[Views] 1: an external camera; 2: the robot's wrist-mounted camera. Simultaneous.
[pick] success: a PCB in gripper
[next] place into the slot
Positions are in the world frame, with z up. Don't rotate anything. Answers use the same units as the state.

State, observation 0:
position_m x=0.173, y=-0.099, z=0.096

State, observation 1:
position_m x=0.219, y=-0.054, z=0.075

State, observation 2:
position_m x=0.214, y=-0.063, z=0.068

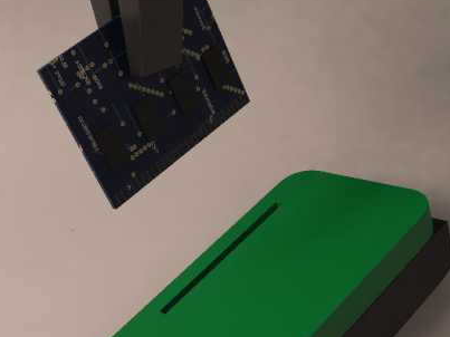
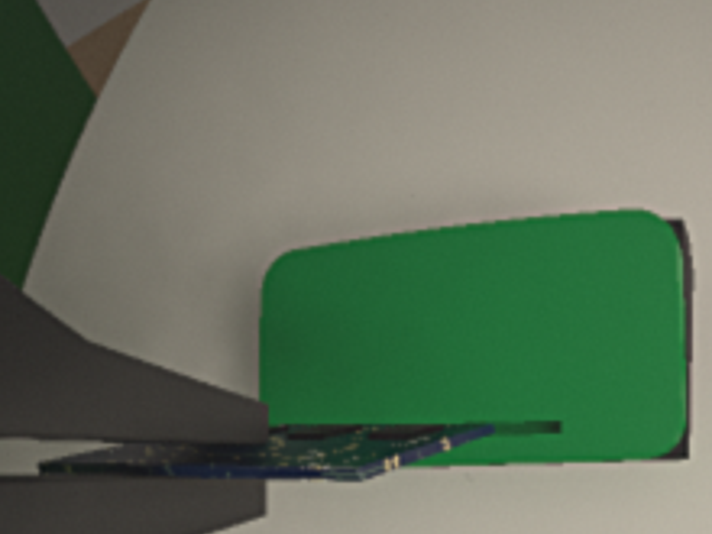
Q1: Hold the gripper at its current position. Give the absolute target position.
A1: x=0.214, y=-0.063, z=0.068
